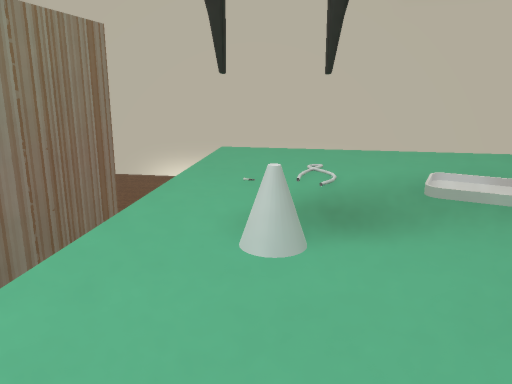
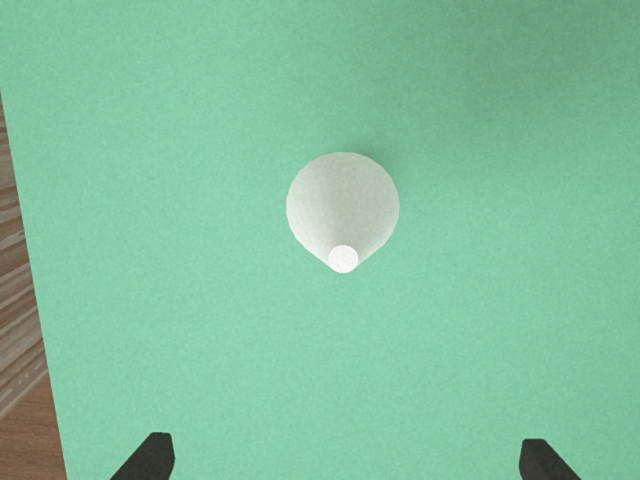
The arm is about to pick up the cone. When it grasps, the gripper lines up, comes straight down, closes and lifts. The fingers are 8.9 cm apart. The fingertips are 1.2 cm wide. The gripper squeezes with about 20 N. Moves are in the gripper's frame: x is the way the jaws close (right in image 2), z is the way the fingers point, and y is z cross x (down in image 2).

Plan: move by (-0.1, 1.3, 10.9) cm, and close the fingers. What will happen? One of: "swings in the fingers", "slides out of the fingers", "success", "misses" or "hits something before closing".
misses

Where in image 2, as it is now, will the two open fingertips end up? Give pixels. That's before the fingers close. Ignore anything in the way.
(254, 298) and (428, 298)

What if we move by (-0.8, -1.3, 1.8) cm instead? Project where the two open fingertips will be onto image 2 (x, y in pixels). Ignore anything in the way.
(164, 363) and (473, 366)

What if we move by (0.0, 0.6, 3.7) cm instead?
(215, 376) and (474, 379)
